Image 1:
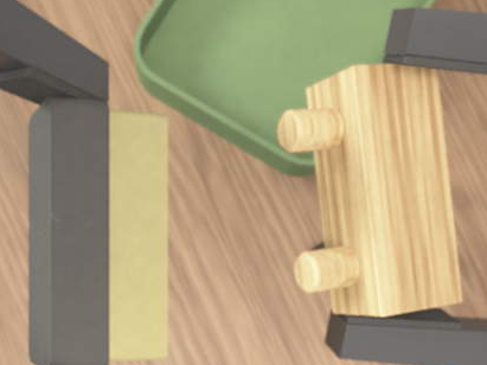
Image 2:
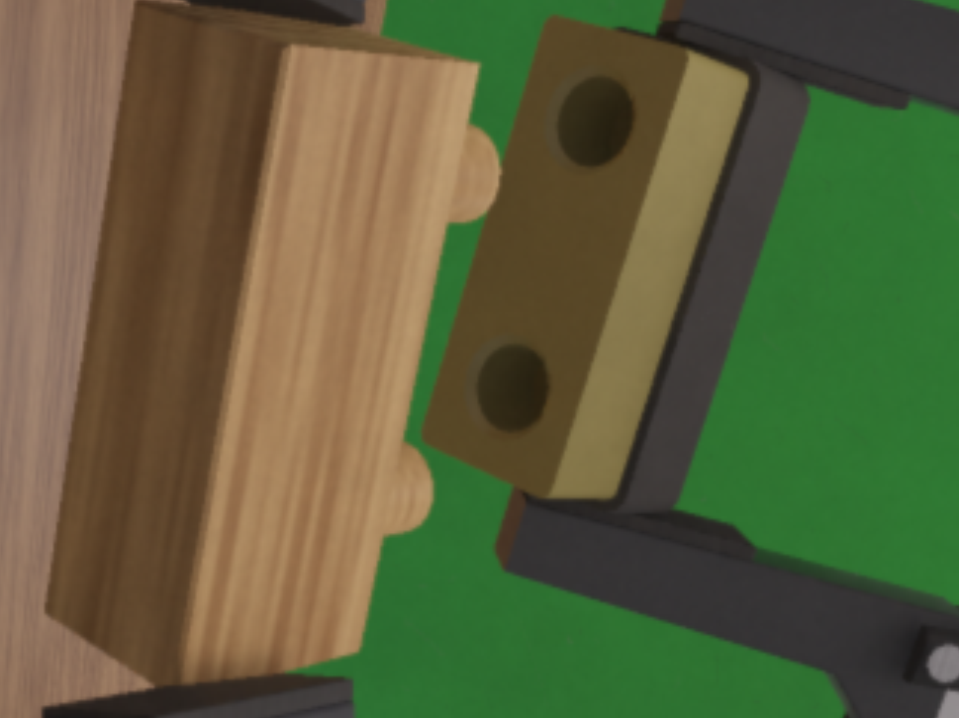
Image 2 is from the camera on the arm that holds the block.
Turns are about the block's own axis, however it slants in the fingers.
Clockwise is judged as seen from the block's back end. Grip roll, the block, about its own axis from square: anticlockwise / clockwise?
Clockwise

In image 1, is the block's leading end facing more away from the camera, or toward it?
Toward

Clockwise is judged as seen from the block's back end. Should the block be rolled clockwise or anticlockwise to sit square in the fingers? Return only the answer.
Anticlockwise

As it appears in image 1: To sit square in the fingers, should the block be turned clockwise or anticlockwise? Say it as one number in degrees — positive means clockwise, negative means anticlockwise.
20
